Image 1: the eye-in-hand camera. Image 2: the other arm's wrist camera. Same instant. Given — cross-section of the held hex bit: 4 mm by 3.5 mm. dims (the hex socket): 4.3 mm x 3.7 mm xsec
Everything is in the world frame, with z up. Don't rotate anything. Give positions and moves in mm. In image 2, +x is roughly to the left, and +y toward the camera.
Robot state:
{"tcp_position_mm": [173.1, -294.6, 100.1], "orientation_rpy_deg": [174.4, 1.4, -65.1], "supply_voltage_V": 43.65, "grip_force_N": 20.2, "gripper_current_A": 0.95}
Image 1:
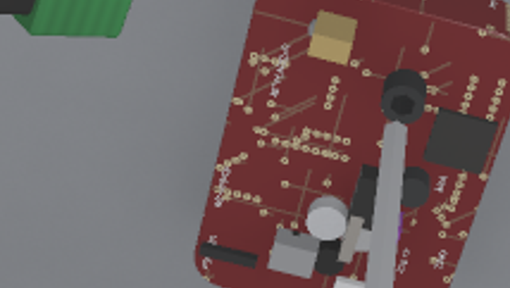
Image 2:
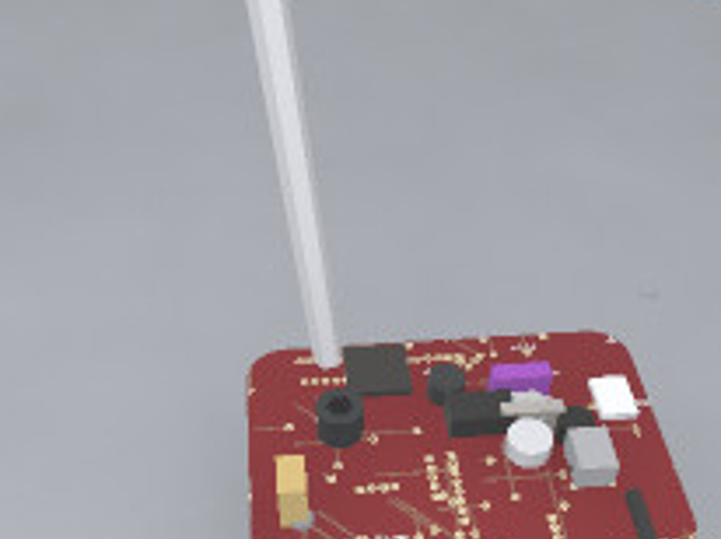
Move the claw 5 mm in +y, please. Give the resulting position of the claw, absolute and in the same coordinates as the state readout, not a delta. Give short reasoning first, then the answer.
Now at [173.1, -294.6, 100.1]
Move by [0.0, 5.0, 0.0]
x: 173.1 + 0.0 = 173.1
y: -294.6 + 5.0 = -289.6
z: 100.1 + 0.0 = 100.1
Answer: [173.1, -289.6, 100.1]
